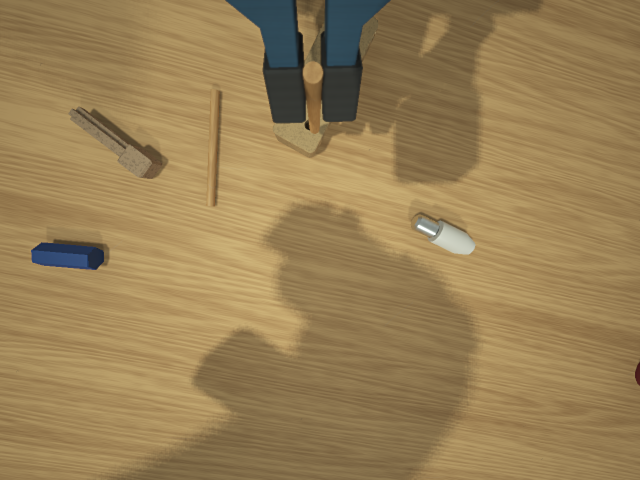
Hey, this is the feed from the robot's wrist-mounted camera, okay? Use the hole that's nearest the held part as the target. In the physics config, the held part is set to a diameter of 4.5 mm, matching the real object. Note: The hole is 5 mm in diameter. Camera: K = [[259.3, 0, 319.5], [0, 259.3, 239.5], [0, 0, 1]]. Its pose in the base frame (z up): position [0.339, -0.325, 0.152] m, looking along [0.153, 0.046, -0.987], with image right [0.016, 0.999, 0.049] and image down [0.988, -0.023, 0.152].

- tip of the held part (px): (314,128)
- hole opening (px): (309,124)
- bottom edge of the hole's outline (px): (309,130)
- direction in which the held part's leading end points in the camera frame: [-0.01, -0.21, 0.98]
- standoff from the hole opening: 11.6 mm
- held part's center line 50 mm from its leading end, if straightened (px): (320,76)
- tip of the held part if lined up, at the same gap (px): (309,117)
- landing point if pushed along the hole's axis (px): (314,135)
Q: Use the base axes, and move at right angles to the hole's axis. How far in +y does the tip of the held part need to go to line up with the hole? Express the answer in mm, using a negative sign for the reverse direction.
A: -2.1
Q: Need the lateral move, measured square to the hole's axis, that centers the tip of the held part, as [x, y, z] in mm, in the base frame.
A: [-4.7, -2.1, 0.0]
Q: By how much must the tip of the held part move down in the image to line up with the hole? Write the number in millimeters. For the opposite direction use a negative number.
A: -4.7
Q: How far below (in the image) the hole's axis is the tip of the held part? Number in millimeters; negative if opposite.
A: 4.7
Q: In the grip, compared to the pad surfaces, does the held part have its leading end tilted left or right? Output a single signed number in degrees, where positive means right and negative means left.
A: 0
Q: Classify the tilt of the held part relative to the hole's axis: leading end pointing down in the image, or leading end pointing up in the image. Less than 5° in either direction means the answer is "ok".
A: ok
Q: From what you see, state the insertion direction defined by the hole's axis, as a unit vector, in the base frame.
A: [0.00, 0.00, -1.00]
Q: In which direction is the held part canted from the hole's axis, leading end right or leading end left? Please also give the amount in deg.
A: right, 2°
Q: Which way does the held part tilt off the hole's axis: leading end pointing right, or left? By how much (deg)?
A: right, 2°
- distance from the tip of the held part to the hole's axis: 5.2 mm
